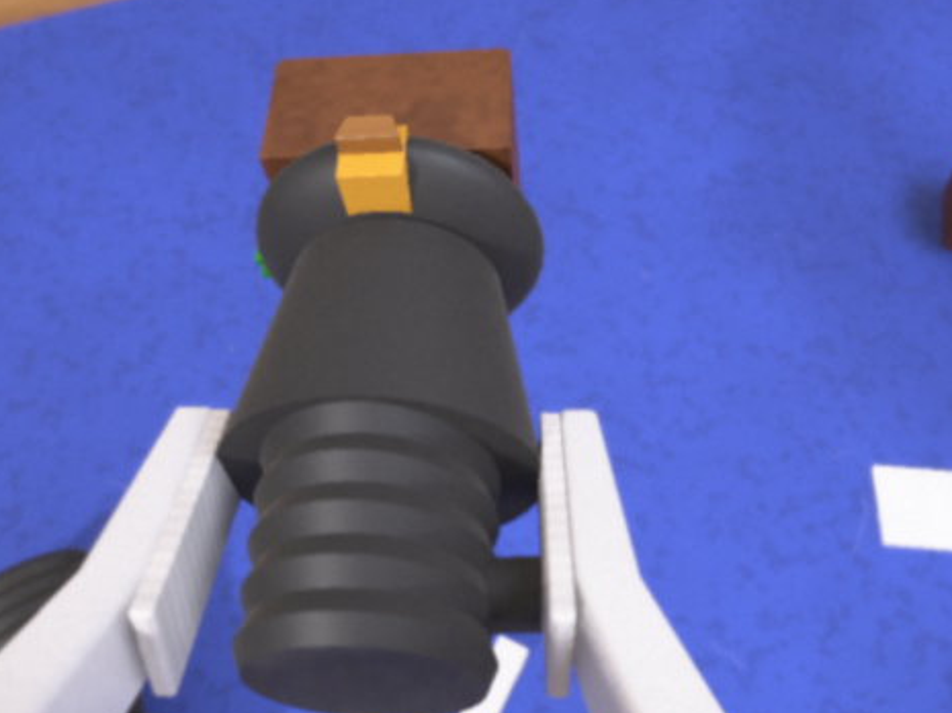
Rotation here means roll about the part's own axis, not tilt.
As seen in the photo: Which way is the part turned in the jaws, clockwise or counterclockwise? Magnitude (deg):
5 deg counterclockwise
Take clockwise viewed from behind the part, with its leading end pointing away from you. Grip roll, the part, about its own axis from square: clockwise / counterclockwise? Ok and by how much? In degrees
5 deg counterclockwise
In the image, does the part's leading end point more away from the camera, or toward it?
away
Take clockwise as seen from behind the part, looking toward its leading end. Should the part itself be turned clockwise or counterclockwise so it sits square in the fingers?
clockwise
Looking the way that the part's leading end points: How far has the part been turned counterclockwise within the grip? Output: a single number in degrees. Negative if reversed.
5
